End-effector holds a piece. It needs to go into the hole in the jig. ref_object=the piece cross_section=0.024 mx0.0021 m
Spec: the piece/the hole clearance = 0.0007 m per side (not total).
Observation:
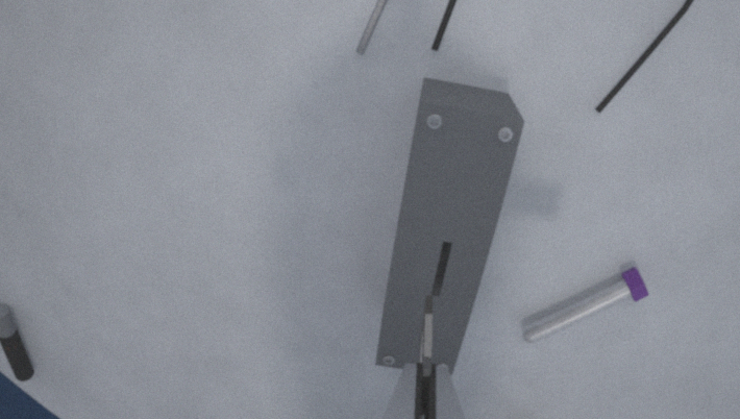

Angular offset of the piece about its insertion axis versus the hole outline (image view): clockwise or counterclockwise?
counterclockwise
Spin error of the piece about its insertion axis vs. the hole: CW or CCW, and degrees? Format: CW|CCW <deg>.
CCW 4.0
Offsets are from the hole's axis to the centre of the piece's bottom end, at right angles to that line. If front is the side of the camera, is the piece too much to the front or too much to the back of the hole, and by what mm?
Too much to the back, 1.9 mm.
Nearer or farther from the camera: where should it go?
nearer
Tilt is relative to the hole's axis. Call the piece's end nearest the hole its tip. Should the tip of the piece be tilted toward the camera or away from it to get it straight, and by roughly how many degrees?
Away from the camera, 1.6°
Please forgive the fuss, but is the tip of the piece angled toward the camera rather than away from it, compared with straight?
Yes
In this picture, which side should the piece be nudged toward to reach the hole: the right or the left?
It should be nudged toward the right.
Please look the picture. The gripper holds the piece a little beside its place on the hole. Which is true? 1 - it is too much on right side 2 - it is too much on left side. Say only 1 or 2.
2
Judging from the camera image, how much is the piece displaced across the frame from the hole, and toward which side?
5.4 mm toward the left
